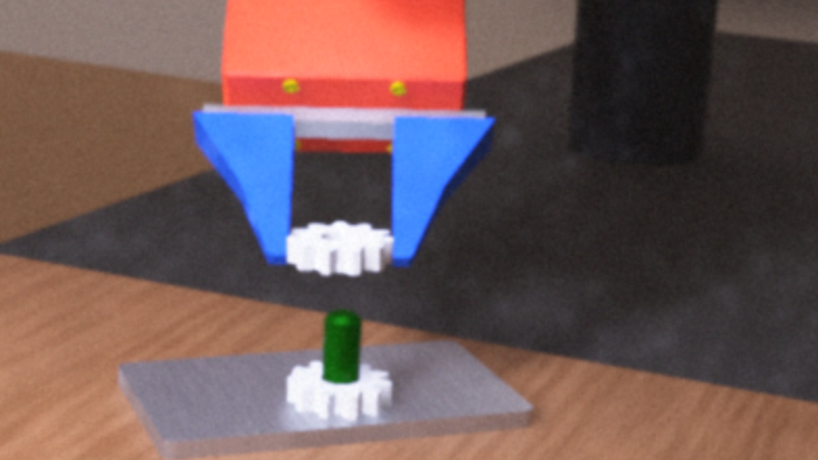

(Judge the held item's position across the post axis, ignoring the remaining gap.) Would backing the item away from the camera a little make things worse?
No

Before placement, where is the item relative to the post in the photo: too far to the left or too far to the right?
It's too far to the left.

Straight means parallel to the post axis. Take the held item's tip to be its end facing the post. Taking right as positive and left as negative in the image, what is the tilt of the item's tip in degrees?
2°
